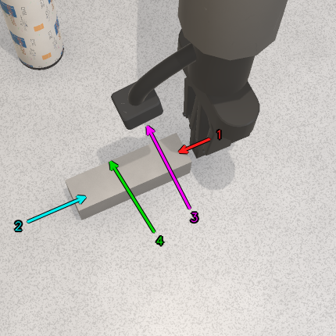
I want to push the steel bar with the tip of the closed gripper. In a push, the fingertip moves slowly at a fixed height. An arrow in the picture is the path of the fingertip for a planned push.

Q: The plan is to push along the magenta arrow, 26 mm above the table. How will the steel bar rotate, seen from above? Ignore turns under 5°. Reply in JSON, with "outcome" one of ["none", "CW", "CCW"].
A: {"outcome": "CCW"}
